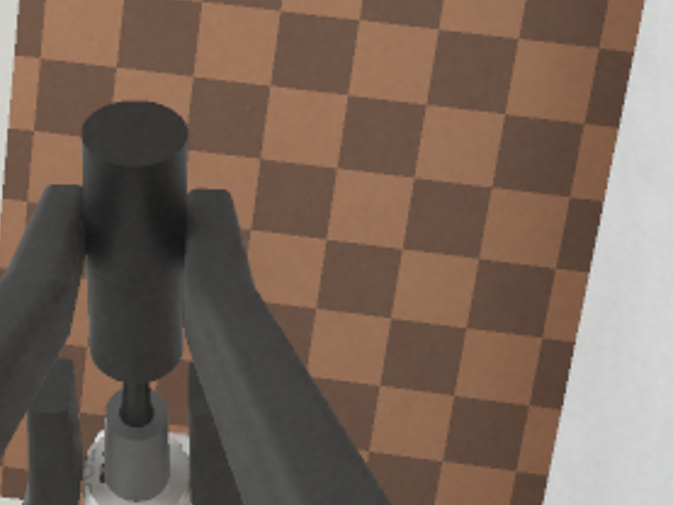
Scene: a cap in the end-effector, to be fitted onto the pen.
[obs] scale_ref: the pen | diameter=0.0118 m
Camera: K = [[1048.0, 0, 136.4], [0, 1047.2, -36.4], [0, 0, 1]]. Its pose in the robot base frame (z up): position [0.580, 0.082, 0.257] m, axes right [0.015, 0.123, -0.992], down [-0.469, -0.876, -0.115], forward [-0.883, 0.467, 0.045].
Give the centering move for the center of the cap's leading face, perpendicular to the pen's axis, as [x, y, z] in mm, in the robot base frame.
[0.0, 0.0, 0.1]
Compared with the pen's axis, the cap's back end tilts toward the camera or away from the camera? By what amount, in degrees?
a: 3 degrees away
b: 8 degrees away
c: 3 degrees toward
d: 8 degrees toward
a
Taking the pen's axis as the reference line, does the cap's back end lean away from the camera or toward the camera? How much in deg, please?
away, 3 degrees
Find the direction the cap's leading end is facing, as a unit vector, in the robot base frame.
[-0.83, -0.55, -0.09]
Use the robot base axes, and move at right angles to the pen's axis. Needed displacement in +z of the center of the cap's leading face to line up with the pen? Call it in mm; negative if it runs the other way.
0.1
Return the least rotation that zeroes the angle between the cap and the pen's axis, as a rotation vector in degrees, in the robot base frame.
[0, 0, -3]
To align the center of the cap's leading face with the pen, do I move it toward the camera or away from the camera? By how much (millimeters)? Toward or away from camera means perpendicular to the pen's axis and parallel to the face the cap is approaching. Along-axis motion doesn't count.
0.0 mm
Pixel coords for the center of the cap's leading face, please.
[136, 346]
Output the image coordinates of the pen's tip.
[136, 370]
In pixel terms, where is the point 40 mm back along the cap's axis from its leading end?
[134, 148]
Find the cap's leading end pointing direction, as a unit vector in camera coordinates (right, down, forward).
[0.01, 0.88, 0.48]
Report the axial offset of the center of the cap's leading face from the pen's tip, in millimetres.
6.0 mm
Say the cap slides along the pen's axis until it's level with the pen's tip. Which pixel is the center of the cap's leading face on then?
[136, 370]
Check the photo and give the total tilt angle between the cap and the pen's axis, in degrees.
3 degrees
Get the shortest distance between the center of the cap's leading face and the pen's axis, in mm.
0.1 mm
